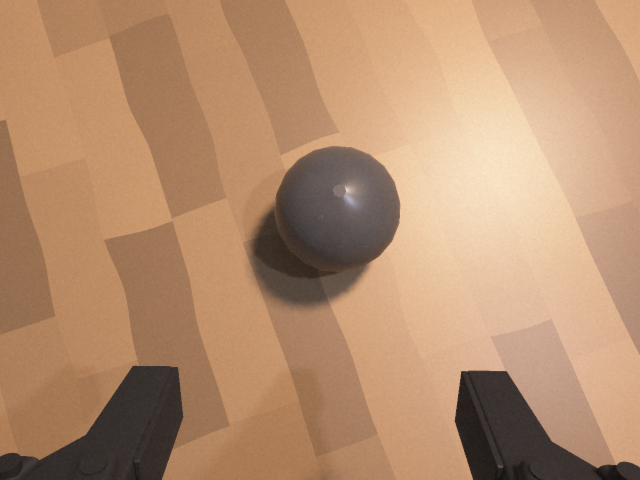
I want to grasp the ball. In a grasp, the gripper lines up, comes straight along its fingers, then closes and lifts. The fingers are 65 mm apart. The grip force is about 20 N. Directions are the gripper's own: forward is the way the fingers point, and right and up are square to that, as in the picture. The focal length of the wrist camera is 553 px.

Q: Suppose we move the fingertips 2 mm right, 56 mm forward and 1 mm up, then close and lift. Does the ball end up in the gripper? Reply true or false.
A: false

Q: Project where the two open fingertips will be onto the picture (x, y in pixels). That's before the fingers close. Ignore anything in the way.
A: (228, 281) and (426, 283)

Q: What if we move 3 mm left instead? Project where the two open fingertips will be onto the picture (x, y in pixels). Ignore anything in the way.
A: (167, 392) and (443, 395)
